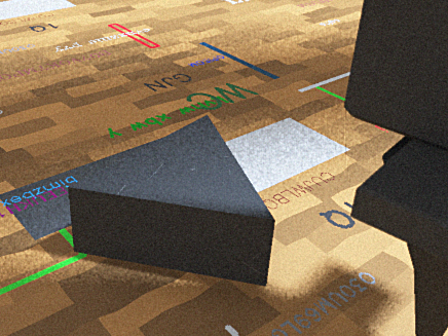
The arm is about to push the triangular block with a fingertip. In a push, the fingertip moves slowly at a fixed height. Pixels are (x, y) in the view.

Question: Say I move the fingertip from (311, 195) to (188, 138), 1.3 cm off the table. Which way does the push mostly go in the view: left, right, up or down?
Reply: left

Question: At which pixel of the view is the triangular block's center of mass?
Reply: (182, 200)

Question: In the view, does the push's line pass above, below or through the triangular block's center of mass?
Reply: Above it

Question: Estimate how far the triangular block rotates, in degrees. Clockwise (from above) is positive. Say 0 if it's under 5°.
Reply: -23
